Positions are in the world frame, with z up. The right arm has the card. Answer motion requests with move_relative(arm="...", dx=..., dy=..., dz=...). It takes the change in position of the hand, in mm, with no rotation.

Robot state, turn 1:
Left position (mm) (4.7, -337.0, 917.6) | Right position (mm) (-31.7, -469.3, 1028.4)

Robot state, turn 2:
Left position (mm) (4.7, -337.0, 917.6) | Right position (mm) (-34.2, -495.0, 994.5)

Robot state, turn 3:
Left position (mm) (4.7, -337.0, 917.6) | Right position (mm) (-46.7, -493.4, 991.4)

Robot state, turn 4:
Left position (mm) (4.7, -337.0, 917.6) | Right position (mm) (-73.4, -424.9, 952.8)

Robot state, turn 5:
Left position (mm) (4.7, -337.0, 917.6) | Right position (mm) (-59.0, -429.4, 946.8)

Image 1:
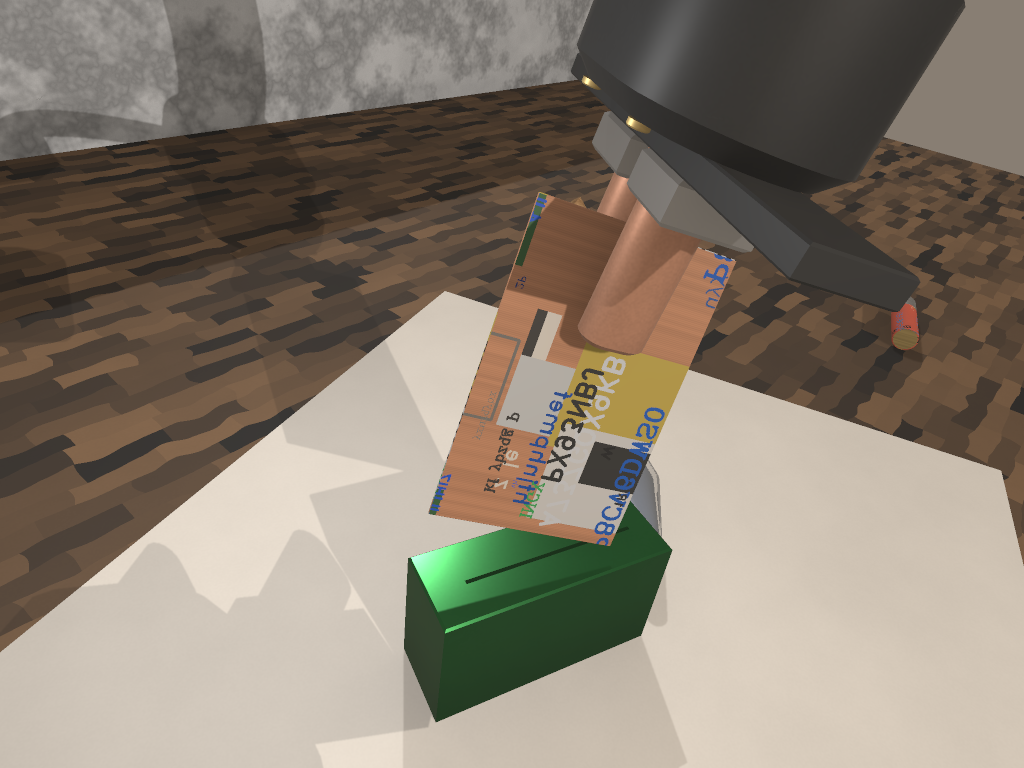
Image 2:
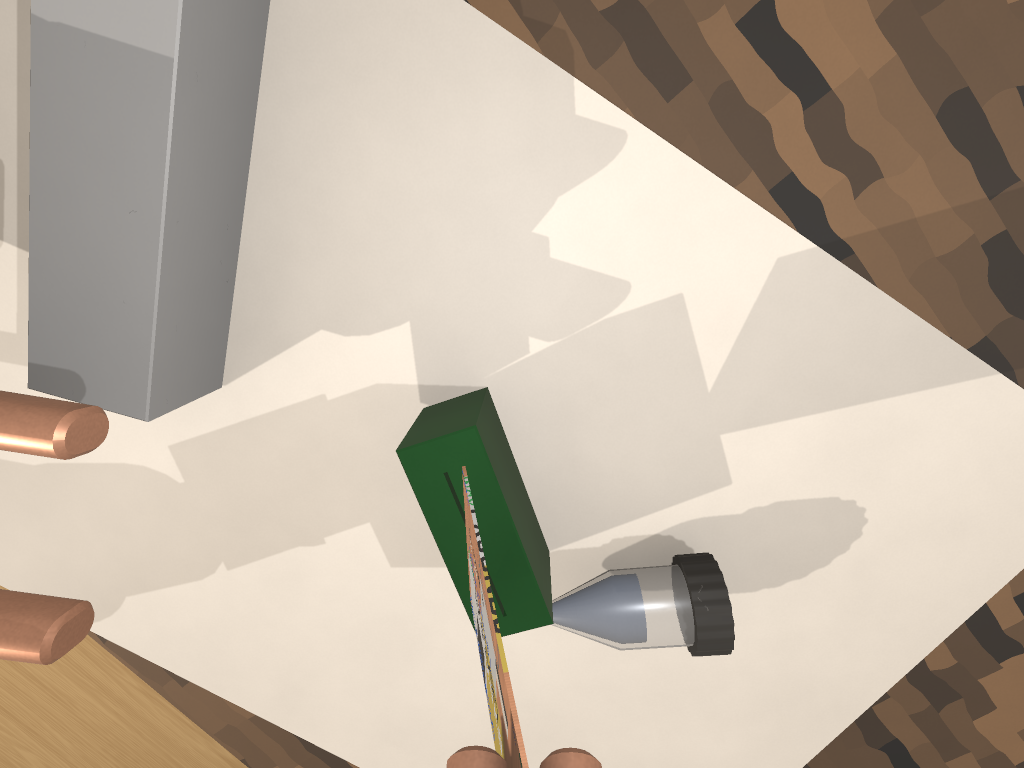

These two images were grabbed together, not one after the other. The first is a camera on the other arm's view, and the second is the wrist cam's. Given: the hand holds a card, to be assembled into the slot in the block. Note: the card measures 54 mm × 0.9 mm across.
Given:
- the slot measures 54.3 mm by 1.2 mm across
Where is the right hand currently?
(-59.0, -429.4, 946.8)
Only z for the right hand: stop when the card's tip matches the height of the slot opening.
move_relative(arm="right", dx=0.0, dy=0.0, dz=-11.2)
